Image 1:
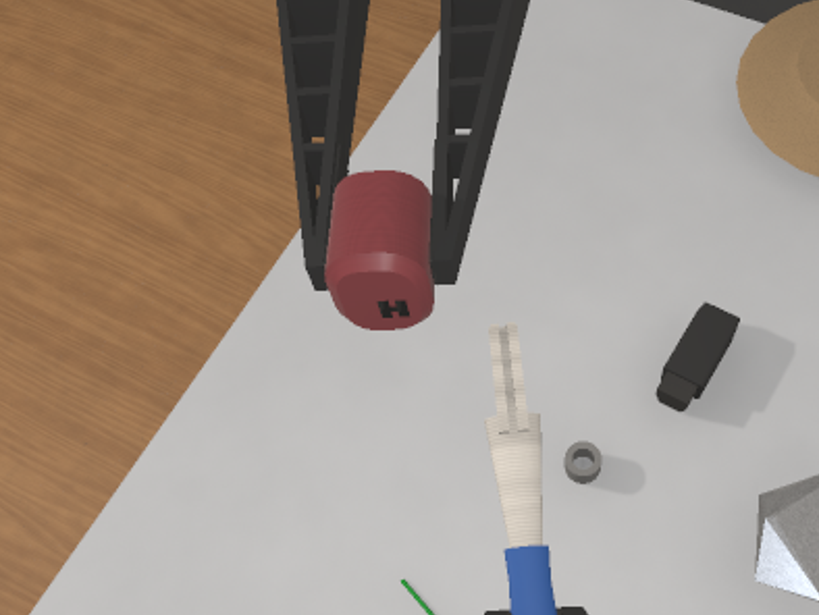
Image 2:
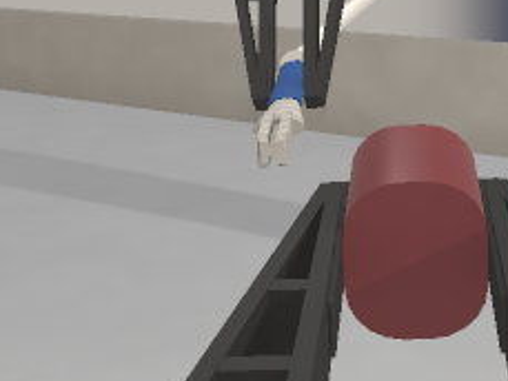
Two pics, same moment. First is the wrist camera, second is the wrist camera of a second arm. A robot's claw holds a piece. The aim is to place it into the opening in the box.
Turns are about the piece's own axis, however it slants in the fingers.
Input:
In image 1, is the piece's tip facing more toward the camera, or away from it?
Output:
away
